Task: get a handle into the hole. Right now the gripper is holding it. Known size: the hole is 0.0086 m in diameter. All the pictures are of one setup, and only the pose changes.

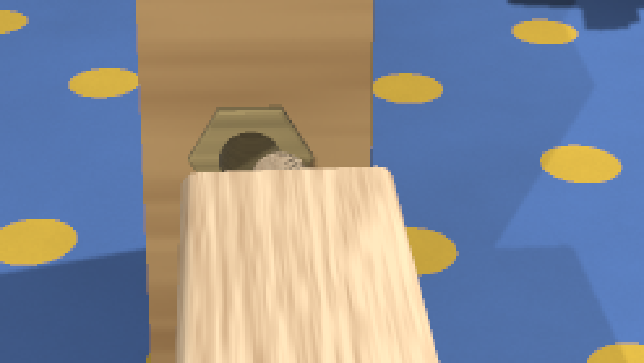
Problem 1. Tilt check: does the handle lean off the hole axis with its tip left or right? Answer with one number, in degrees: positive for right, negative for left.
-2

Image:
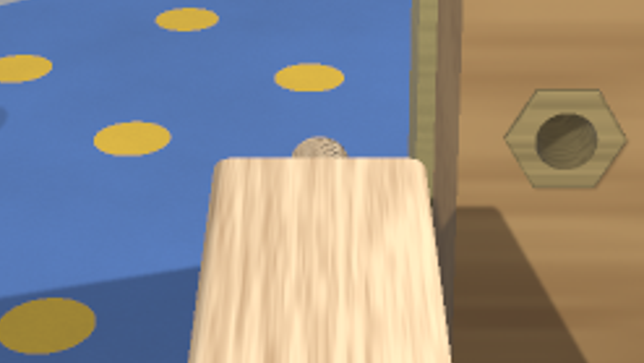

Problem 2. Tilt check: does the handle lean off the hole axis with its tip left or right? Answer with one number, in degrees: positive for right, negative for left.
0

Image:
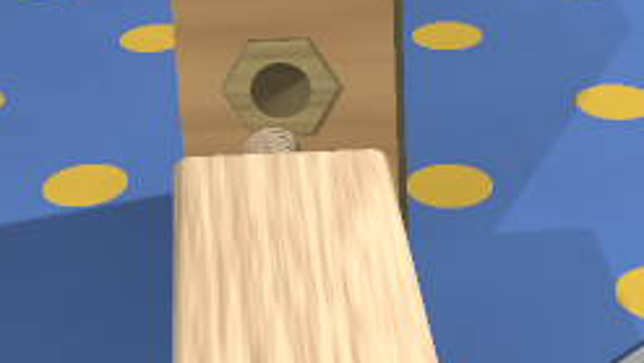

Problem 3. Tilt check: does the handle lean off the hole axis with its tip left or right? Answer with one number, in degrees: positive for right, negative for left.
-5

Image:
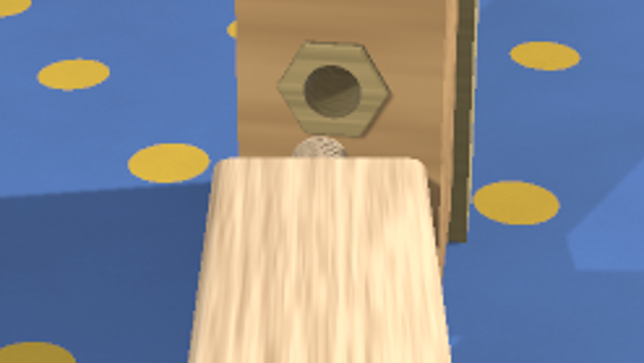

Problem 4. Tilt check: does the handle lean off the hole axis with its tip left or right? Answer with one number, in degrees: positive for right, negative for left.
-8

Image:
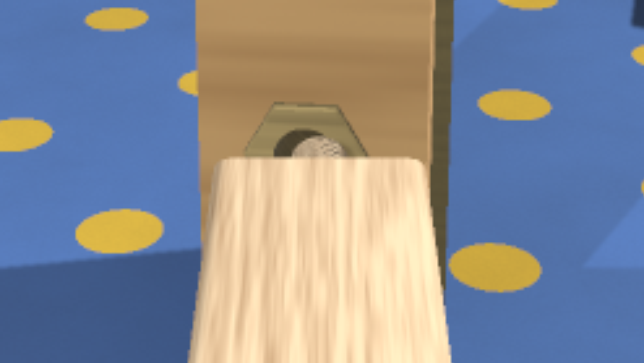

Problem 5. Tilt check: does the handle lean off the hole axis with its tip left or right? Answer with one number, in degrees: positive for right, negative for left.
-6

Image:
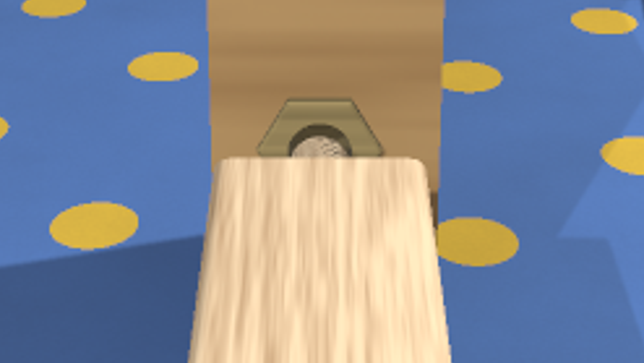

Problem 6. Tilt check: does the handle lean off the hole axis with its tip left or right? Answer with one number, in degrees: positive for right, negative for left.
0
